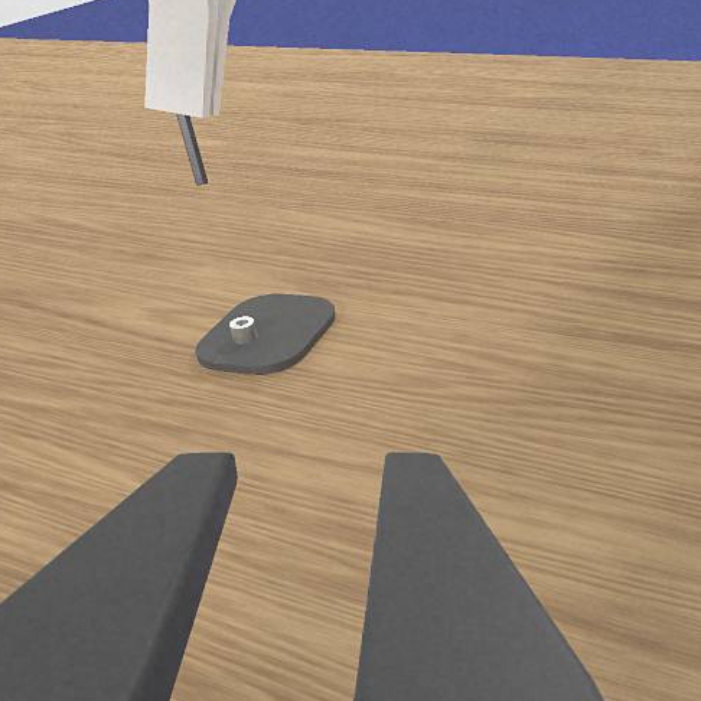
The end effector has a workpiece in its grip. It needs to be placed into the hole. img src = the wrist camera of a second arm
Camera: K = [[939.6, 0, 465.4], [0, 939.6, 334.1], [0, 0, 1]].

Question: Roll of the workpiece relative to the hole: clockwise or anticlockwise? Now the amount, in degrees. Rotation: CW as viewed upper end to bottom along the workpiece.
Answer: Hard to tell from this view: somewhere between 7 deg clockwise and 44 deg anticlockwise. I'd look again from closer, or from another side.

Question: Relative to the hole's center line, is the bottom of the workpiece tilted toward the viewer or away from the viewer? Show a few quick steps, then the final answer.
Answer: Bottom at (202, 184)
10 mm back along its center line: (193, 151)
If it were straight, that would be at (195, 152)
The difference has a component of 2.7 px away from the viewer
At about 1.0 px/mm, that's 2.7 / 1.0 = 2.7 mm
Its upper end leans asin(2.7 / 10) = 16° that way, so its bottom points toward the viewer
So: toward

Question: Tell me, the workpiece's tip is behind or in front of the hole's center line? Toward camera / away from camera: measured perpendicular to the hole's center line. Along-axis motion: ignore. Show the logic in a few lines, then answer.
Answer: Bottom at (202, 184), hole at (241, 322)
Gap along the axis ≈ 44.9 mm
Pushed straight in, it lands at (232, 314)
Its miss has a component of 9.7 px away from the viewer
Scale that way ≈ 1.4 px/mm
Offset = 9.7 / 1.4 = 6.9 mm
So: behind
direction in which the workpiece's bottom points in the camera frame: [0.20, 0.94, 0.26]
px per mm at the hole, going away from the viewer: 1.4
